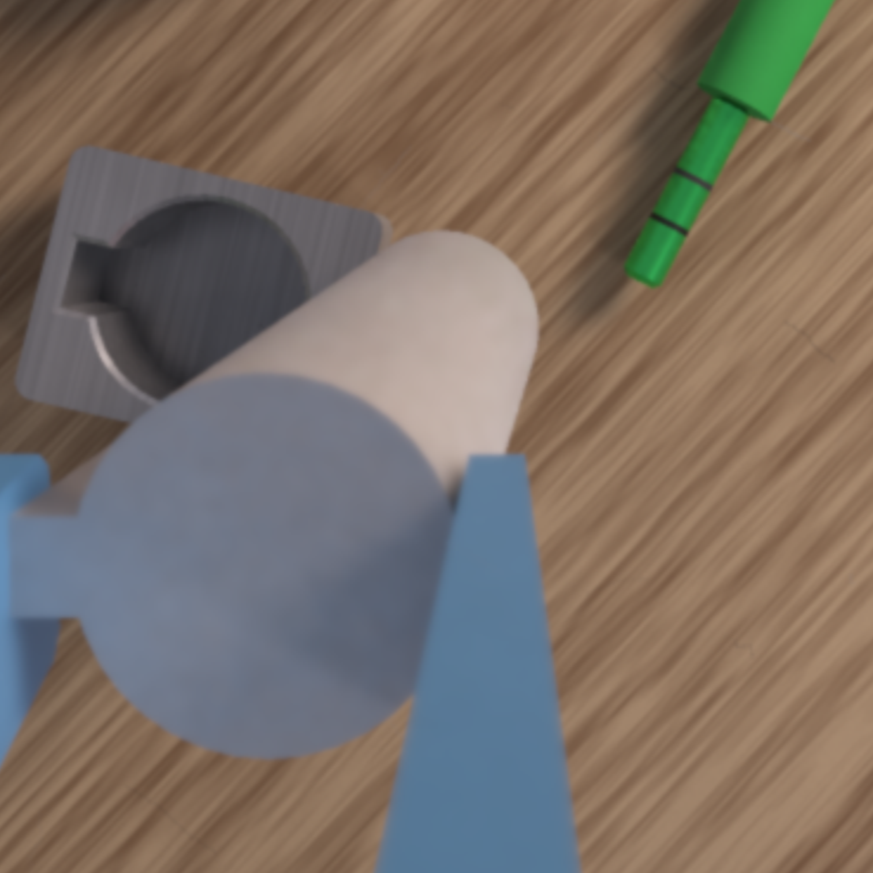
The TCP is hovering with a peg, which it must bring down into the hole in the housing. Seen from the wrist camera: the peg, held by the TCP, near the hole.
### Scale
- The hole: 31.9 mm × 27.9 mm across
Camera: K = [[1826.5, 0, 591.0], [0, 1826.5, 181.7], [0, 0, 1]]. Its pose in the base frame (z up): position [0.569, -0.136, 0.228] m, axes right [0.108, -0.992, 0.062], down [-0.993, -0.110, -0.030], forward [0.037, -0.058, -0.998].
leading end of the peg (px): (441, 327)
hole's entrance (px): (200, 304)
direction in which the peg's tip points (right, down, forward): [0.01, -0.05, 1.00]
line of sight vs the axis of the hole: 9°
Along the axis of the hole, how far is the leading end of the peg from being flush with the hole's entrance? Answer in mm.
Unclear when looking along the axis: about 0 to 23 mm. A look from the side would help.
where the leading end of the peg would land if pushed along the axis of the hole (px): (443, 324)
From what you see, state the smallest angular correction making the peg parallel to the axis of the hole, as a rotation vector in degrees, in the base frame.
[4, 5, 0]
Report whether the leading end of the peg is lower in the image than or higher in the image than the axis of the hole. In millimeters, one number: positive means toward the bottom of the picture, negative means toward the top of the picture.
2.7
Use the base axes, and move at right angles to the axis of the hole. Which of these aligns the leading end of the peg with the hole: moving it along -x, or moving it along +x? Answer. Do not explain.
-x
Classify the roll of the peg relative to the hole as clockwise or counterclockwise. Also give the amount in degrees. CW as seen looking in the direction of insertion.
14° counterclockwise
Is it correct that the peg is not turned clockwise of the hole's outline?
Yes
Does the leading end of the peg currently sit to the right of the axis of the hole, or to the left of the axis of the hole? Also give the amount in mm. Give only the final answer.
32.2 mm right
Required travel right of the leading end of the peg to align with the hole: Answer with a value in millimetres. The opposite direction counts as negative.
-32.2
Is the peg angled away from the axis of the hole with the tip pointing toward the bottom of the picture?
no
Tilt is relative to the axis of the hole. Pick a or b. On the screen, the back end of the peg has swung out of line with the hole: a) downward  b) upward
a
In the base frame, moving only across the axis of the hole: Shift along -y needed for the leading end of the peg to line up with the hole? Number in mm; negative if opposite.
-32.3
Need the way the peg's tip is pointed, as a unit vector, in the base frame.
[0.09, -0.07, -0.99]
